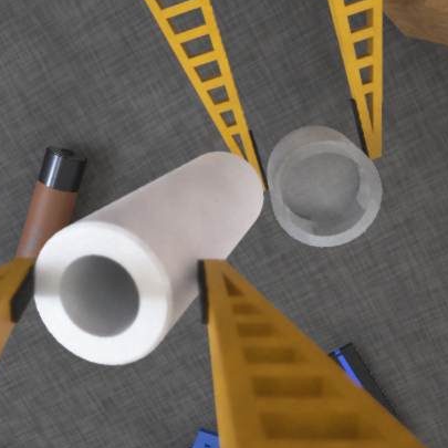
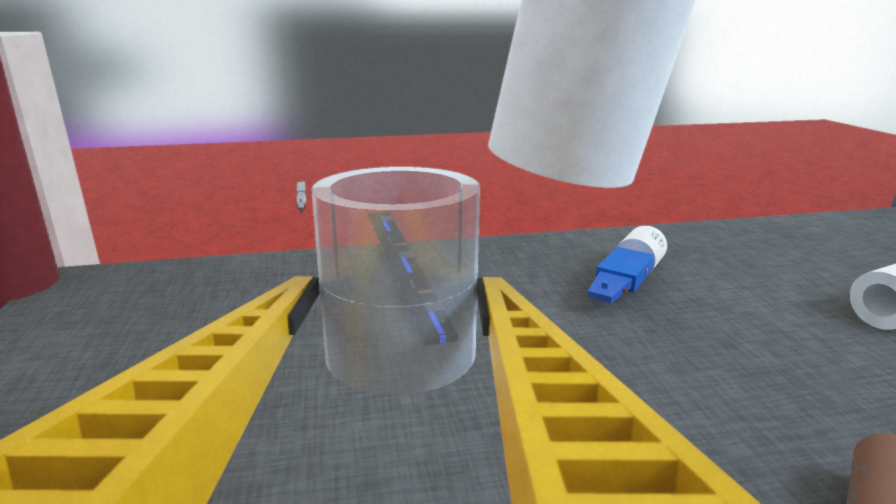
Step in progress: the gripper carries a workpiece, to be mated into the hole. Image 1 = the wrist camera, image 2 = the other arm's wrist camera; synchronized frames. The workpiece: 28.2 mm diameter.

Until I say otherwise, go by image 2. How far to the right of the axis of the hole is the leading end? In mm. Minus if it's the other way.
+33

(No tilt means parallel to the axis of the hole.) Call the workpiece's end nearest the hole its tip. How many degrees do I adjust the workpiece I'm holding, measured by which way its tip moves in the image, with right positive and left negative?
11°

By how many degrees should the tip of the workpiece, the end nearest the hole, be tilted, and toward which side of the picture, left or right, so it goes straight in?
11° to the right

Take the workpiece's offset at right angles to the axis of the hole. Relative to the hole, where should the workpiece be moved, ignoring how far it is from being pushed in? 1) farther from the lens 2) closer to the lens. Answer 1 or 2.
1

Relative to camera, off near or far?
Near

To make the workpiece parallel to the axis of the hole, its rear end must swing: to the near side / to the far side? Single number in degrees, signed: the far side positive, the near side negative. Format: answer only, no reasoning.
+4

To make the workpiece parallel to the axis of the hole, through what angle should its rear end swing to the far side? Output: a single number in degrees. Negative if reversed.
+4
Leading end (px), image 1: (220, 194)
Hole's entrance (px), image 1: (326, 195)
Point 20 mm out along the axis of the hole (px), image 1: (334, 209)
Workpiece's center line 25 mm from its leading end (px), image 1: (199, 212)
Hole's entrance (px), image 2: (396, 185)
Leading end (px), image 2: (559, 159)
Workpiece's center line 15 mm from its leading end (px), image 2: (582, 81)
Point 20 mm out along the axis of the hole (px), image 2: (394, 90)
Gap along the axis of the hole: 8 mm
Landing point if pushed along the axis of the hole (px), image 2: (556, 201)
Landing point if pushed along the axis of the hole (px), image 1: (221, 189)
